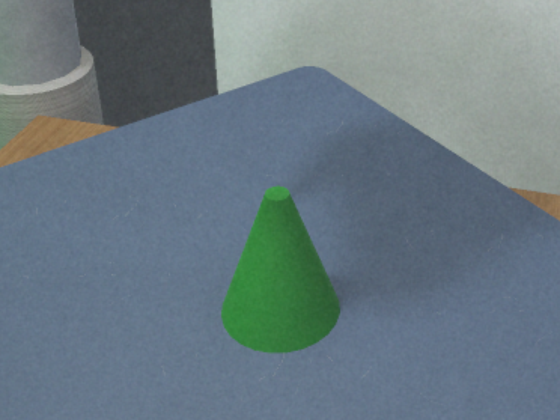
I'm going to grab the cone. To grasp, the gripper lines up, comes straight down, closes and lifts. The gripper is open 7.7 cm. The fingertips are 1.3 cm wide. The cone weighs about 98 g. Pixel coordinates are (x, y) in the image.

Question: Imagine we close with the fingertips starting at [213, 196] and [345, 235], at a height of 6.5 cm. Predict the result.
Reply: It's held firmly, and lifts cleanly.
